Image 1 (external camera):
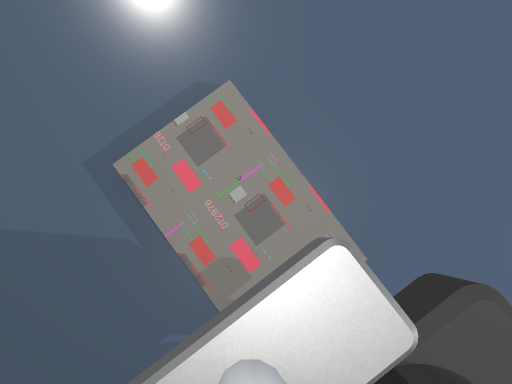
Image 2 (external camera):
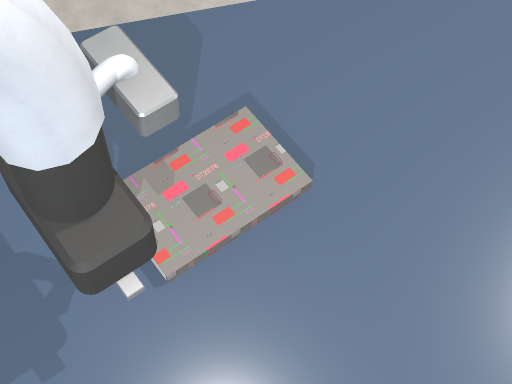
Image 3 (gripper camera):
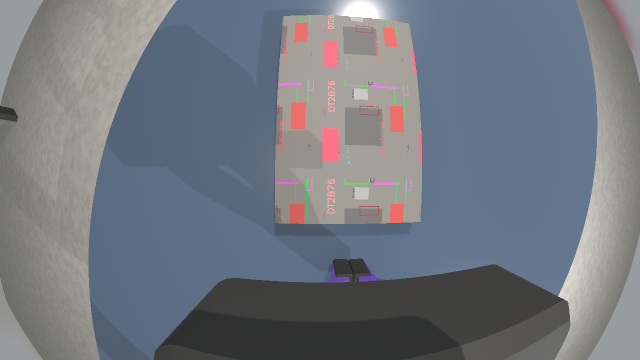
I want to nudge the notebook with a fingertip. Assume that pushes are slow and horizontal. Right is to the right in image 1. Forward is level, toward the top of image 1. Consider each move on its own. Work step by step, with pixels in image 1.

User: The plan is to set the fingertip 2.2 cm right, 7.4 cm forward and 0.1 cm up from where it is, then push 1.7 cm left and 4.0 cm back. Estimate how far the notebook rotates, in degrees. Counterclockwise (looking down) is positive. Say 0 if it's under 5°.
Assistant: Center of mass: [239, 211]
Path: [376, 221] to [349, 290]
Looking along the push, its line passes 7.9 cm left of the center of mass.
Pushing on the left turns it clockwise.
Answer: -17

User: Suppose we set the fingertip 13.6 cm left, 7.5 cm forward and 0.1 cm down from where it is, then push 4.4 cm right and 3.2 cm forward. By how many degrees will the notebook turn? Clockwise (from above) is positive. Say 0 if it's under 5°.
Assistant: Center of mass: [239, 211]
Path: [114, 220] to [188, 167]
Looking along the push, its line passes 4.0 cm left of the center of mass.
Pushing on the left turns it clockwise.
Answer: 24

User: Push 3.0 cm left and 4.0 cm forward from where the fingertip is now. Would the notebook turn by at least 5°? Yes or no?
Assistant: Center of mass: [239, 211]
Path: [341, 348] to [289, 279]
The line of the push goes through the center of mass.
That leaves almost no lever to turn it.
Answer: No

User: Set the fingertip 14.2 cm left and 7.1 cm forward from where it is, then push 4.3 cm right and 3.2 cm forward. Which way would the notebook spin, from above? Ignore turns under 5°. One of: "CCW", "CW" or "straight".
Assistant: Center of mass: [239, 211]
Path: [103, 226] to [176, 173]
Looking along the push, its line passes 4.2 cm left of the center of mass.
Pushing on the left turns it clockwise.
Answer: CW

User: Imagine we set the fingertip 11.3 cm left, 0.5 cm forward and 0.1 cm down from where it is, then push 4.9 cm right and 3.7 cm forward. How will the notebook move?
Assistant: Center of mass: [239, 211]
Path: [150, 339] to [233, 276]
Looking along the push, its line passes 2.9 cm right of the center of mass.
Pushing on the right turns it counterclockwise.
Answer: It slides, and turns counterclockwise by about 15° (seen from above).

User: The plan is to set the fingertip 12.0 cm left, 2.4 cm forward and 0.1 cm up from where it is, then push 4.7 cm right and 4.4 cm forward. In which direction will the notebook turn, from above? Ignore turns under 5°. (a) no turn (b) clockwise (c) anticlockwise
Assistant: Center of mass: [239, 211]
Path: [137, 307] to [217, 233]
Looking along the push, its line passes 0.1 cm right of the center of mass.
That leaves almost no lever to turn it.
Answer: a
